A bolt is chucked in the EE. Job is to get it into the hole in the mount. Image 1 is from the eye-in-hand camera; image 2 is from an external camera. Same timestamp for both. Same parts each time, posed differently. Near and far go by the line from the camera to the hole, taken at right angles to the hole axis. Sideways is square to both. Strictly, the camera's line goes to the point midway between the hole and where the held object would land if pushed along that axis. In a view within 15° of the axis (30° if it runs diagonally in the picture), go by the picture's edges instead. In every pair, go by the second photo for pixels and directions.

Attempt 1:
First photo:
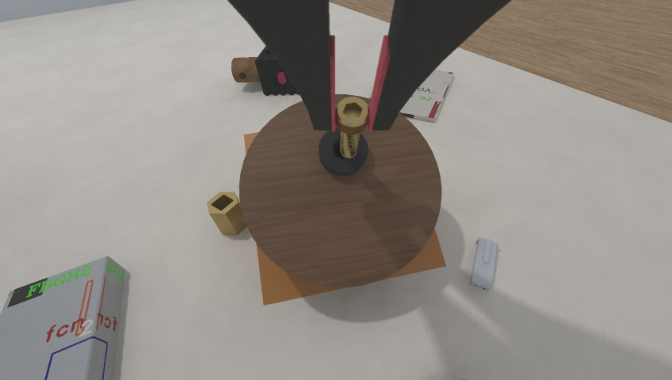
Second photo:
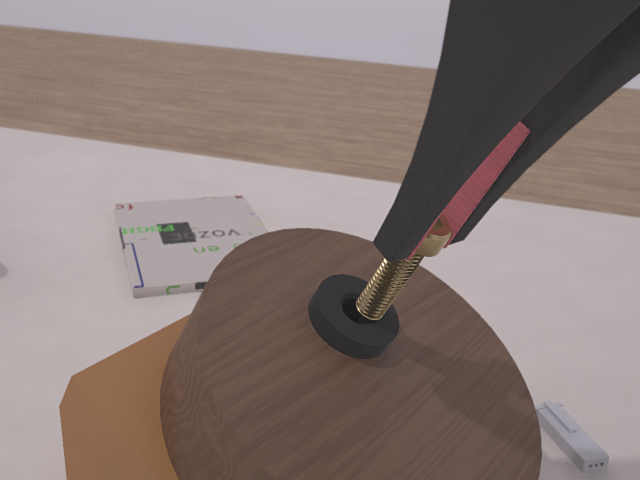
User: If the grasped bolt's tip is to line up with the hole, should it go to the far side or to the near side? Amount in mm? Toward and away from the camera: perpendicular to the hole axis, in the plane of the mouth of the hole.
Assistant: 2 mm to the near side

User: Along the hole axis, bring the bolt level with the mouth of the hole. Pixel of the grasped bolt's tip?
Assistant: (368, 310)

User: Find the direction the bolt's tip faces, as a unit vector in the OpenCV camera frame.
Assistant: [-0.40, 0.69, 0.61]

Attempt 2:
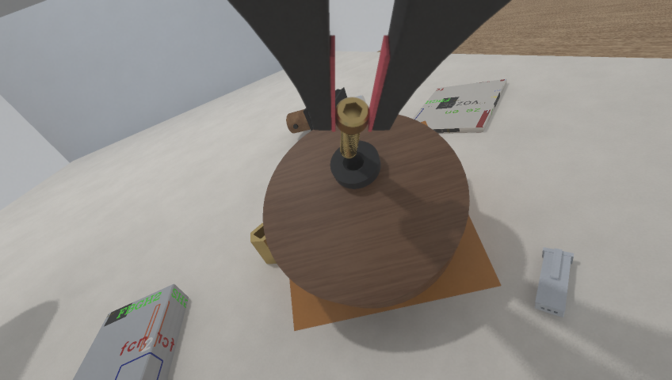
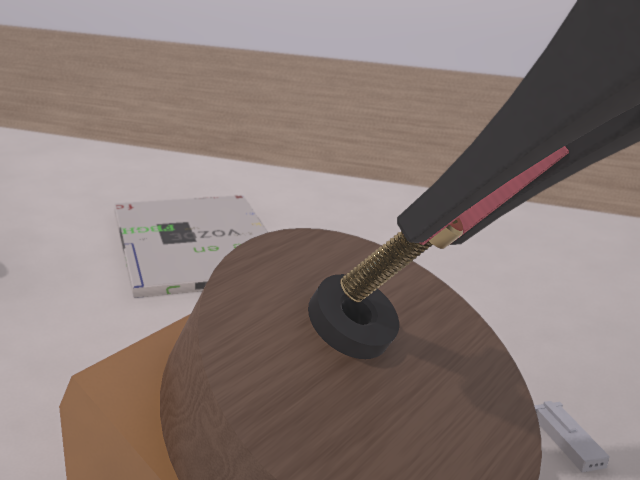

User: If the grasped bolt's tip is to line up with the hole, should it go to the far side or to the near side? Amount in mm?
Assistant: 0 mm

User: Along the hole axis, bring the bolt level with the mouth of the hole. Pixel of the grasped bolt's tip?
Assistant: (344, 298)

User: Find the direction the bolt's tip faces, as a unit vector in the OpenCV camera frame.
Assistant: [-0.69, 0.59, 0.43]
